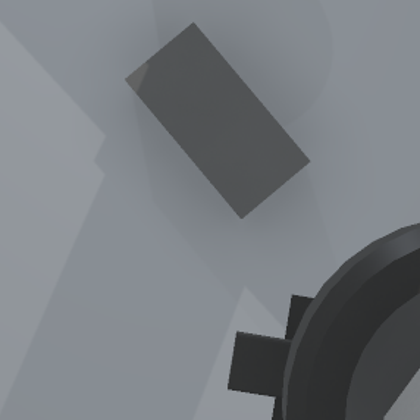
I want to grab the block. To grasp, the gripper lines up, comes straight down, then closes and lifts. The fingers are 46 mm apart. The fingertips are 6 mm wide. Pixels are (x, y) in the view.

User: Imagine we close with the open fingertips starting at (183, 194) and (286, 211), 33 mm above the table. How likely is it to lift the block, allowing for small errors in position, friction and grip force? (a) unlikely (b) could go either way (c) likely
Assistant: a
